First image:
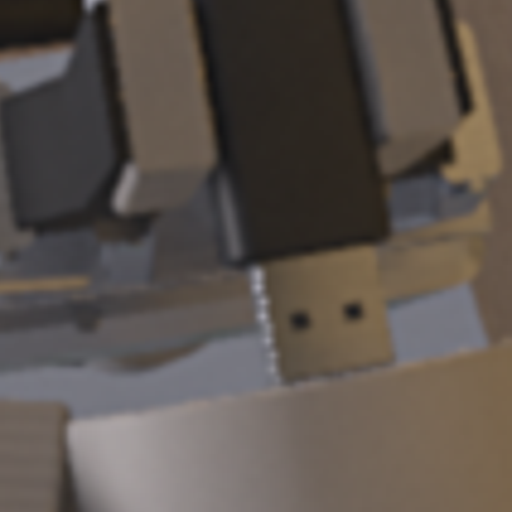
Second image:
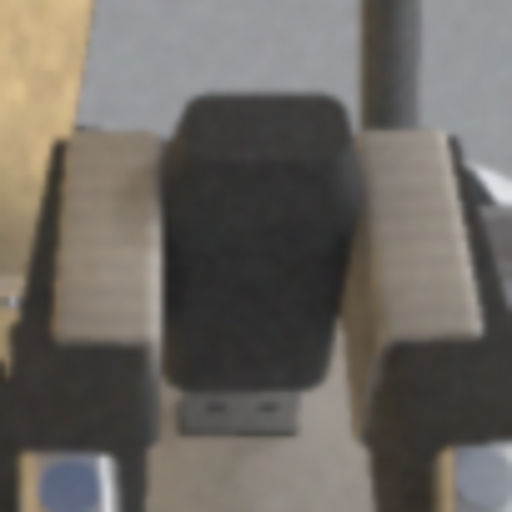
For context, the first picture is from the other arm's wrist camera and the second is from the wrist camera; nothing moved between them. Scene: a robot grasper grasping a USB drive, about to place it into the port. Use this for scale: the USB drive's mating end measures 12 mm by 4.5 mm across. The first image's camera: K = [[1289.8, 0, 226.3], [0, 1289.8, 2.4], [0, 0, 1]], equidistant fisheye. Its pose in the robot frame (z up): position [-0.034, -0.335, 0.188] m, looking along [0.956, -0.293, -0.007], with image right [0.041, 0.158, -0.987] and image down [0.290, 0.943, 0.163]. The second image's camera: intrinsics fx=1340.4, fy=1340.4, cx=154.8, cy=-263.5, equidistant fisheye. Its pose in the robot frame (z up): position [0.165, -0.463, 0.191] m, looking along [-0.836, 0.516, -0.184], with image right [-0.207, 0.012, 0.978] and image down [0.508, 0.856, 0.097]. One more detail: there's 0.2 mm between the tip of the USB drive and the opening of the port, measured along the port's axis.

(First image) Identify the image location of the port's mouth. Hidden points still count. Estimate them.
(333, 377)
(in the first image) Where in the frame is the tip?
(332, 375)
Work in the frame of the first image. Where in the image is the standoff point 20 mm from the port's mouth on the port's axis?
(295, 178)
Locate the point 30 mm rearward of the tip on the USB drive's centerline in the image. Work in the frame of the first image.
(276, 80)
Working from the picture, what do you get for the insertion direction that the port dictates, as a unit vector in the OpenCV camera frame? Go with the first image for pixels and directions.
[0.17, 0.94, -0.29]
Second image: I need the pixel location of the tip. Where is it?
(238, 416)
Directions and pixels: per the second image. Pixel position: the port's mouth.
(238, 416)
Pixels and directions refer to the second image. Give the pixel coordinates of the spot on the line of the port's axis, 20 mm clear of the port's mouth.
(248, 314)
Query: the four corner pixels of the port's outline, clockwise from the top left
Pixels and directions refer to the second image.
(177, 396), (297, 395), (300, 436), (177, 437)
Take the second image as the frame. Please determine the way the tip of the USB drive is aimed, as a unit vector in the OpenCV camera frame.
[0.00, 0.85, 0.52]
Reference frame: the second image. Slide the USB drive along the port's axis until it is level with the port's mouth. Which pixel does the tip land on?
(238, 416)
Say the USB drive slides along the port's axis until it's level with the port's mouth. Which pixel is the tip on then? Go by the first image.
(333, 377)
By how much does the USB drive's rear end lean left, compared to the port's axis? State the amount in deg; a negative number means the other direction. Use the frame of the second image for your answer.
0
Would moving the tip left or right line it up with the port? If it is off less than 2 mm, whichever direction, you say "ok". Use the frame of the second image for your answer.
ok
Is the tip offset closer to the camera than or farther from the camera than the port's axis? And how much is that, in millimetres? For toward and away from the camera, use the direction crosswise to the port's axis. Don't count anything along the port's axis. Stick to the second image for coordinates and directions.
0.0 mm
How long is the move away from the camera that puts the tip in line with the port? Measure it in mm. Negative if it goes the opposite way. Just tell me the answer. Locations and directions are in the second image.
0.0
